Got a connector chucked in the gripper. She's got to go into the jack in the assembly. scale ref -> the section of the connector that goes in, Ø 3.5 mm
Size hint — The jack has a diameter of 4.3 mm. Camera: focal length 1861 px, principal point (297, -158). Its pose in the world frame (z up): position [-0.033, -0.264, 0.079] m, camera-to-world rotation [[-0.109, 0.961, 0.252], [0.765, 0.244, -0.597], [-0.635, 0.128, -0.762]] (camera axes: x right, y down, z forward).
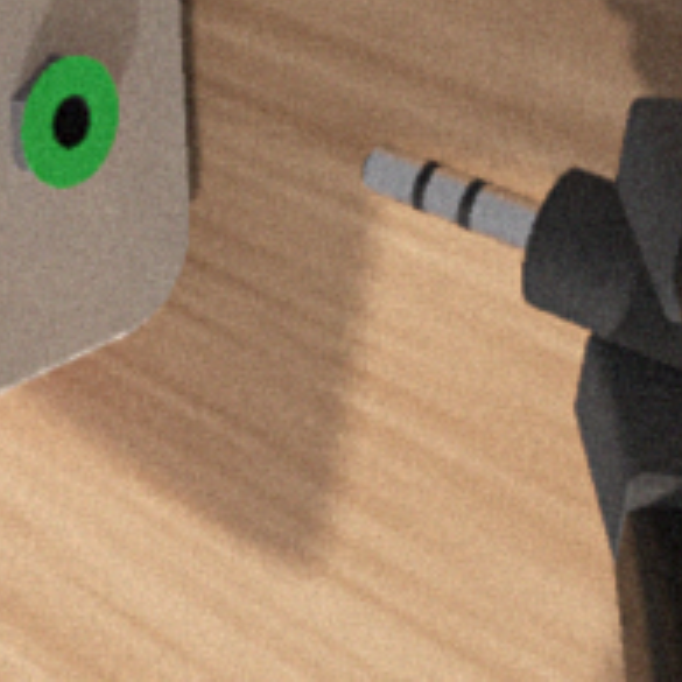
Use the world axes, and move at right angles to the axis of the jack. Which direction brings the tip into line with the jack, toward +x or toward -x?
+x
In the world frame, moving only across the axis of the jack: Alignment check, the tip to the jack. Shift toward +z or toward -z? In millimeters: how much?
+z, 2.0 mm
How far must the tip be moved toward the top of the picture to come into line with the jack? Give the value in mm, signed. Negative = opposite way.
-1.5
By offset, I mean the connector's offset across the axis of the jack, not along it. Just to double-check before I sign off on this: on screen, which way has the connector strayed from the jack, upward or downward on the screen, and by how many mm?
Upward, 1.5 mm
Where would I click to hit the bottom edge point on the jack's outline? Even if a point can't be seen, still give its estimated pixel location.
(65, 149)
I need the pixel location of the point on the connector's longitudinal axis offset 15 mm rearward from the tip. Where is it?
(569, 242)
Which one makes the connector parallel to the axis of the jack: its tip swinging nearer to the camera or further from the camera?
further
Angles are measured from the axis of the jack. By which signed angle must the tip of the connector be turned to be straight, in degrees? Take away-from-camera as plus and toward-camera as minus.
+10°
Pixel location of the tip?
(371, 164)
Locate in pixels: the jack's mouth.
(71, 121)
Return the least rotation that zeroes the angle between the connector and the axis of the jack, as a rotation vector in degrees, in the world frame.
[6, 1, 12]
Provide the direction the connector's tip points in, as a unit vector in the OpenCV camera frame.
[-0.82, -0.24, 0.51]
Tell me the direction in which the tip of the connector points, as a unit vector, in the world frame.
[-0.01, -0.99, 0.10]
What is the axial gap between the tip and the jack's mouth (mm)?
27.4 mm
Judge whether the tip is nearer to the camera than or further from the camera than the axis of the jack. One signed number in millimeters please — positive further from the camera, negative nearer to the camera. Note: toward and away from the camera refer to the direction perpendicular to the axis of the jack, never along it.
1.6
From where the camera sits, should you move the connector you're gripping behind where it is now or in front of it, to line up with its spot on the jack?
In front
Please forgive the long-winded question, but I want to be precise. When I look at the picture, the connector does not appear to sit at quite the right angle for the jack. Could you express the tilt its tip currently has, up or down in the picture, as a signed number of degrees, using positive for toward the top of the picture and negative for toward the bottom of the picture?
+9°
